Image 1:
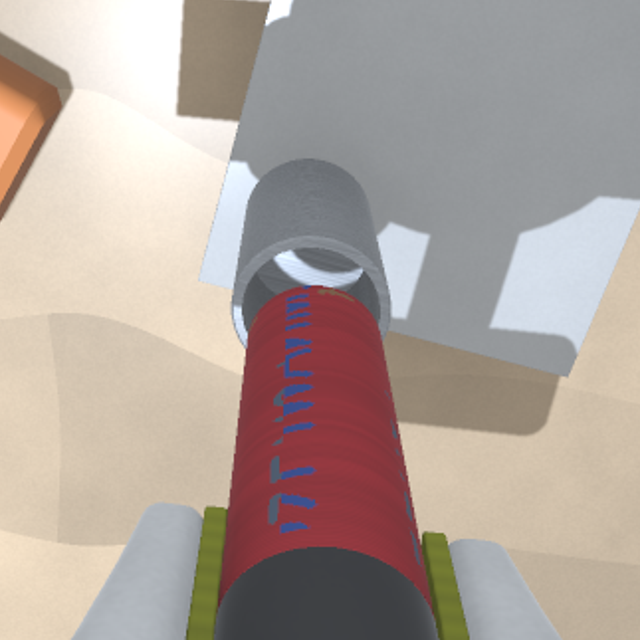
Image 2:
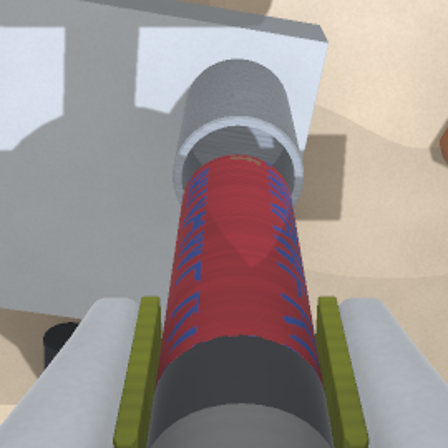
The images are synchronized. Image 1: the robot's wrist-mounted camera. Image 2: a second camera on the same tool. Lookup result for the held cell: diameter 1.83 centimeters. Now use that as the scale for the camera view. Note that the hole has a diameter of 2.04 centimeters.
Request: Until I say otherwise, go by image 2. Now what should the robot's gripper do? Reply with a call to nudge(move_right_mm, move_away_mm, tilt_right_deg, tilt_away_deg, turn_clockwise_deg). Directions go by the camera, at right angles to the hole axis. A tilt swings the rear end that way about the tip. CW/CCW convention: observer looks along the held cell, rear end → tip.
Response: nudge(0.3, -0.1, 0, 0, 0)
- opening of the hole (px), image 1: (310, 311)
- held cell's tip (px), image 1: (314, 345)
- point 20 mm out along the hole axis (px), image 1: (313, 384)
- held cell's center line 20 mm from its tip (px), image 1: (317, 431)
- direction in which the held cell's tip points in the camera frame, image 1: [0.08, -0.30, 0.95]
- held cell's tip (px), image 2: (236, 204)
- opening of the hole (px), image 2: (238, 179)
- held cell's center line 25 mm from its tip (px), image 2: (237, 284)
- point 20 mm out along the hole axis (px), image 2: (239, 231)
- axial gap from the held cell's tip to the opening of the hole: 10.2 mm
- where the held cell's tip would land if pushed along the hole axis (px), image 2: (236, 179)
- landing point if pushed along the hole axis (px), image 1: (312, 311)
